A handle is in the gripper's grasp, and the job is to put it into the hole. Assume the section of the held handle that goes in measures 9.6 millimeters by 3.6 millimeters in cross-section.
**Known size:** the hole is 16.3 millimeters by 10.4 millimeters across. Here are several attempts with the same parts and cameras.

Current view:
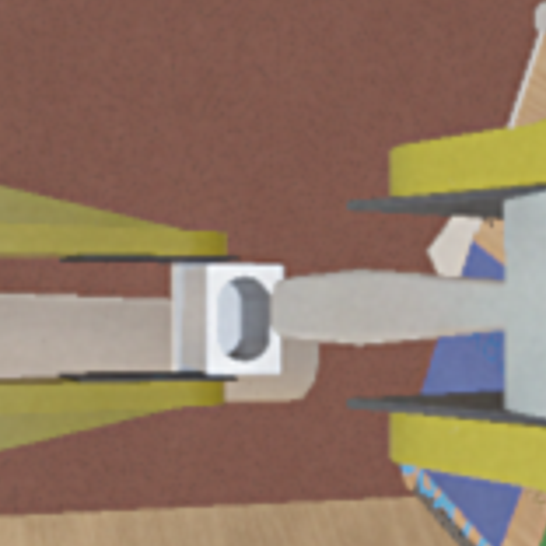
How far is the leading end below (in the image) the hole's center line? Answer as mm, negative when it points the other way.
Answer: -2.2
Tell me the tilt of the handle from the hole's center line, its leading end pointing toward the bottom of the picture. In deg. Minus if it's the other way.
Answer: 0.4
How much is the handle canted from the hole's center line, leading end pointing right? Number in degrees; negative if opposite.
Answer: 0.0

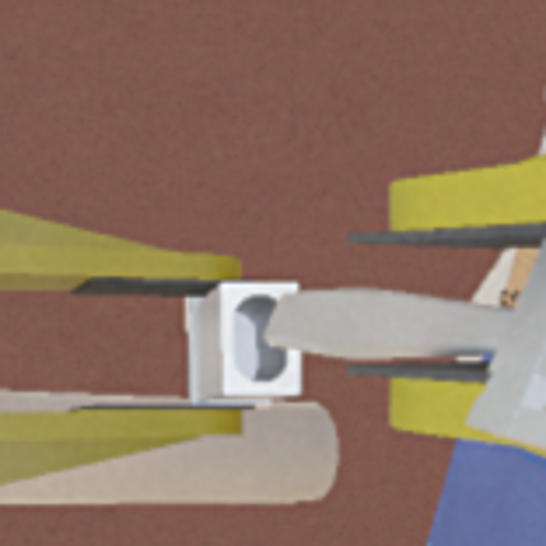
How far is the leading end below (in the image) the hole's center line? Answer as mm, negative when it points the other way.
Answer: -2.1
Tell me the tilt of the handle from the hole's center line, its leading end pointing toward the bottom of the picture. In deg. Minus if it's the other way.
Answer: -5.8
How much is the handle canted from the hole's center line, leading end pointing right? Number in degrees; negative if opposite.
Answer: -0.8

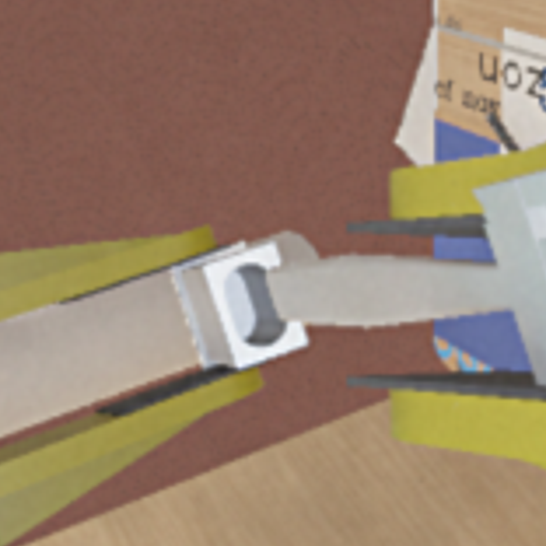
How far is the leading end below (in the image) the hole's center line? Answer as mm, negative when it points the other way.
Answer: -2.0
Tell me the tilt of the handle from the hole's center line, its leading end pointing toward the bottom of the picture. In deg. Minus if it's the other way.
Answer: 0.0
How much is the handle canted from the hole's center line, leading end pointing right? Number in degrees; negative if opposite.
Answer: 0.0

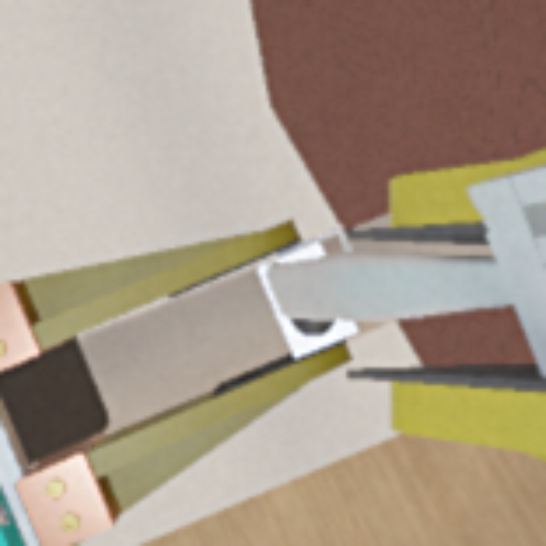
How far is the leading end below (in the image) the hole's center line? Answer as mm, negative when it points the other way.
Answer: -6.7
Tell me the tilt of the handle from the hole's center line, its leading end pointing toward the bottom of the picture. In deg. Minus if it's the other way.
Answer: 5.9
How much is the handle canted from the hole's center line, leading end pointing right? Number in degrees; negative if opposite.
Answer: -20.3

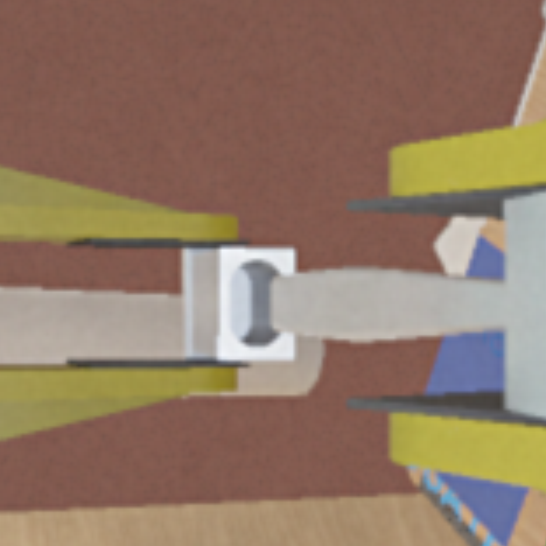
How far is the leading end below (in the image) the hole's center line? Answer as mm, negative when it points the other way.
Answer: 0.0
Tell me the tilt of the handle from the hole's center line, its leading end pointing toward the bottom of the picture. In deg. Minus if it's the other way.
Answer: 0.0
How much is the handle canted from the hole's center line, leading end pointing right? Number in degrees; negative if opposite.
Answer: 0.0

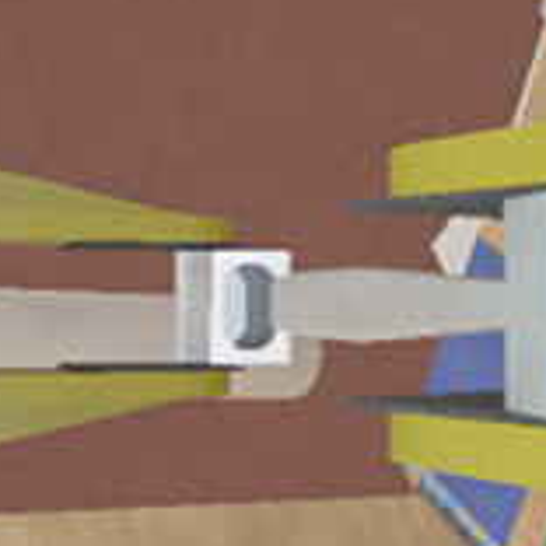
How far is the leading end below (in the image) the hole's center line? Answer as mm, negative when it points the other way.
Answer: -0.6
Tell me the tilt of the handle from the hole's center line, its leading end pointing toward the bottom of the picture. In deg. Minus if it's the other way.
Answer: 0.0
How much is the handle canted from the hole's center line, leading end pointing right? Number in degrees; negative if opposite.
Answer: 0.0

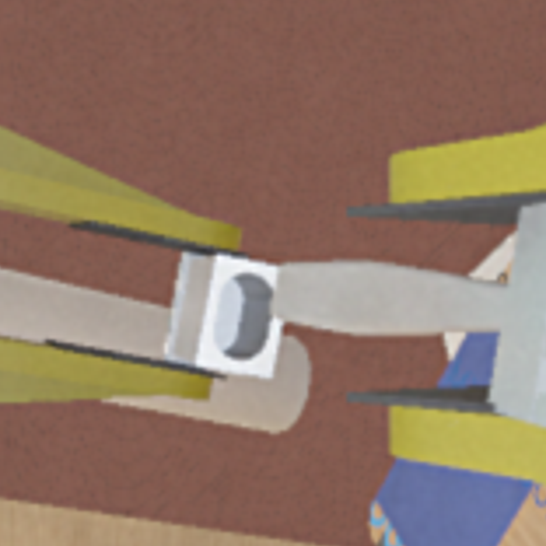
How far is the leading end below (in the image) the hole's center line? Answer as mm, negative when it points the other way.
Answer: -4.5
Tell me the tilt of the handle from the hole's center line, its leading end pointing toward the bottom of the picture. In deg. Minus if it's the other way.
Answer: -0.9
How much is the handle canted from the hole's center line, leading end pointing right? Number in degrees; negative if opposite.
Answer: 0.2

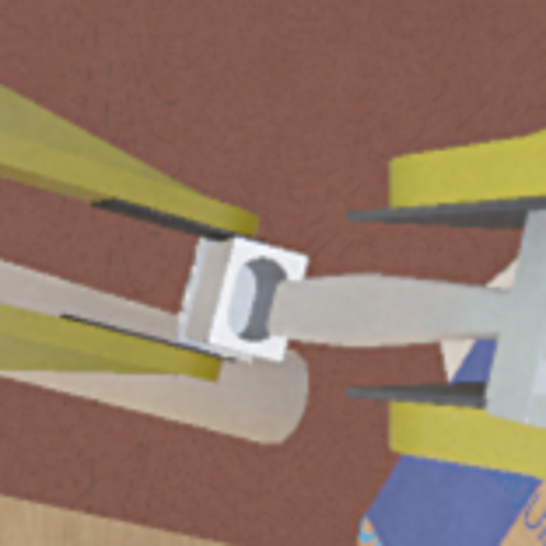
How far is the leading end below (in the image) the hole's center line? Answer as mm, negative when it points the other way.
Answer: 1.6
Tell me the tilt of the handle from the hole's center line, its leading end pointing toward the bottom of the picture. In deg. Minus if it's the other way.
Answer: 0.0
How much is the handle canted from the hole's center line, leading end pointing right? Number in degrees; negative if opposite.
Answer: 0.0
